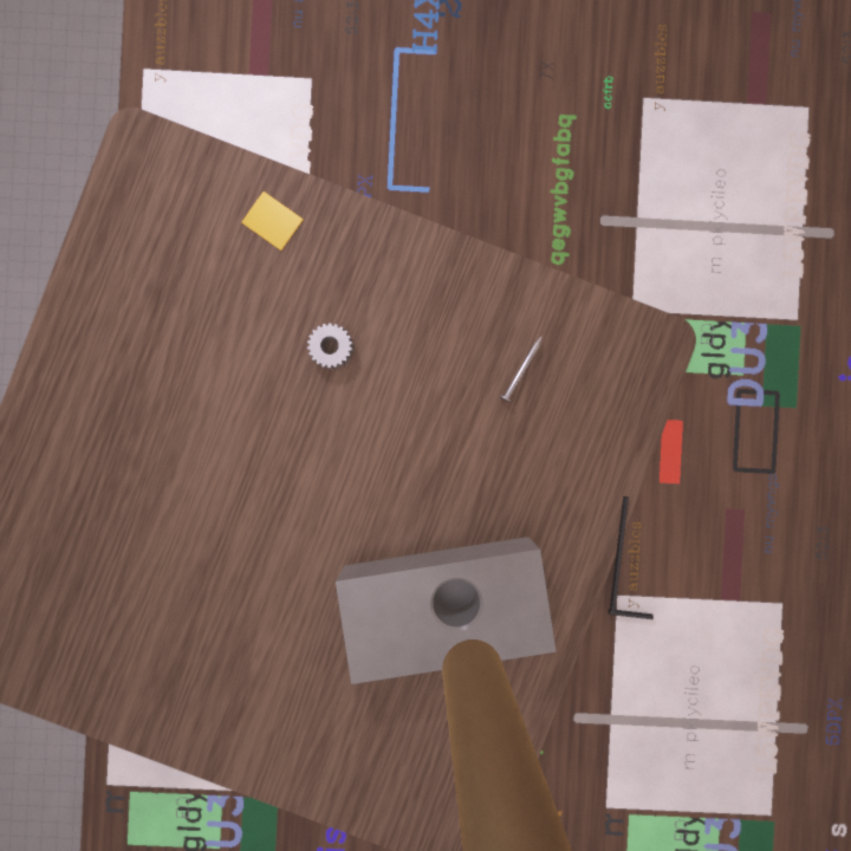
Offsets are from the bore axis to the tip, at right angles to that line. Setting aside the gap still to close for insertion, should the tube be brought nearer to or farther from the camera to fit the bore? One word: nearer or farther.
farther
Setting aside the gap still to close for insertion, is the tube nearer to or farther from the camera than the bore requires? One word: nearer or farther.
nearer
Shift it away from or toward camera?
Away
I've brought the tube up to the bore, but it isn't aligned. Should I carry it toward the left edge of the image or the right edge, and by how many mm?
The left edge, 1.3 mm
